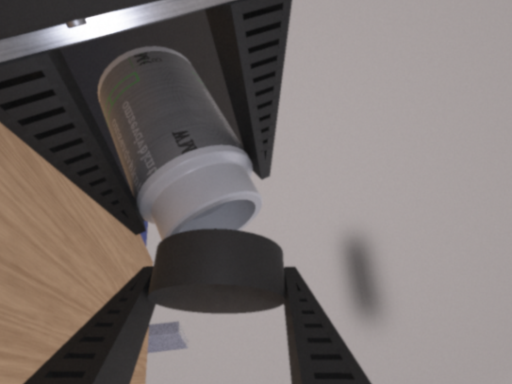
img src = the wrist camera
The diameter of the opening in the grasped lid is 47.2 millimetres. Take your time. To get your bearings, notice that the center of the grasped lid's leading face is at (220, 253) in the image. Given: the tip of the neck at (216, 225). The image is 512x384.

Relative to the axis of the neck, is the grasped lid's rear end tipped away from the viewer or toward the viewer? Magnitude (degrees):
5° toward
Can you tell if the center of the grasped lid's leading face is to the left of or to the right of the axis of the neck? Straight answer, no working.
left
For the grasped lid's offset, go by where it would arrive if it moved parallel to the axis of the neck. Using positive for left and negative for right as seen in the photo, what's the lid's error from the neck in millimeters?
+3.5 mm
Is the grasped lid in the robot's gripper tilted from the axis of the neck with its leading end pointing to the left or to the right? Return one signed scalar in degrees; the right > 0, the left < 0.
27
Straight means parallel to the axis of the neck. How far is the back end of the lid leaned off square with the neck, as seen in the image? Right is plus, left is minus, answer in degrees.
-27°
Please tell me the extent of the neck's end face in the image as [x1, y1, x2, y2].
[166, 194, 261, 253]
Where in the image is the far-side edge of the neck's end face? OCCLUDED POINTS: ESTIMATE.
(223, 241)
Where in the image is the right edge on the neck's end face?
(261, 203)
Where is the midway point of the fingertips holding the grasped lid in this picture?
(220, 280)
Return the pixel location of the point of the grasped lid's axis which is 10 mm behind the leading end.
(219, 278)
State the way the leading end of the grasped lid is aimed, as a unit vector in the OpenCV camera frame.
[0.00, -0.83, 0.56]
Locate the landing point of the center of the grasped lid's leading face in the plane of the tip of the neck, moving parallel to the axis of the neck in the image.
(209, 229)
